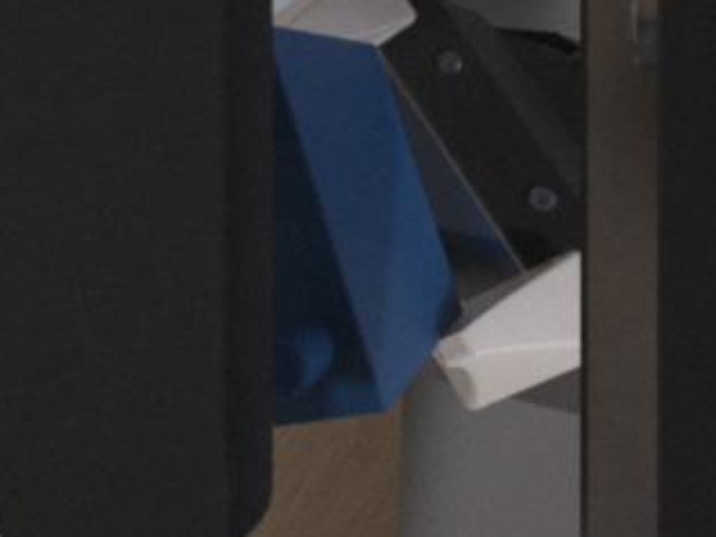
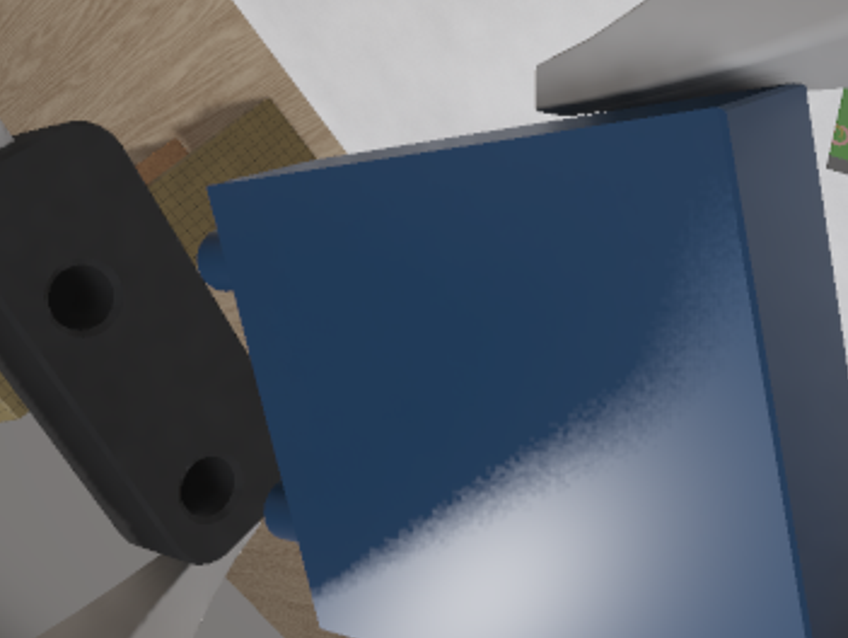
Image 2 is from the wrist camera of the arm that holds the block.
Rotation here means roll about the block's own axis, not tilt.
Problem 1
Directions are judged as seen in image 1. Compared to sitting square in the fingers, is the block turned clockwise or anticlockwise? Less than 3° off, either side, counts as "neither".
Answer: Clockwise
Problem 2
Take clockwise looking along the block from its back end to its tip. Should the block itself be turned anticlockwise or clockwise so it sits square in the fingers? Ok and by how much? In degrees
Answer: Clockwise, 15°
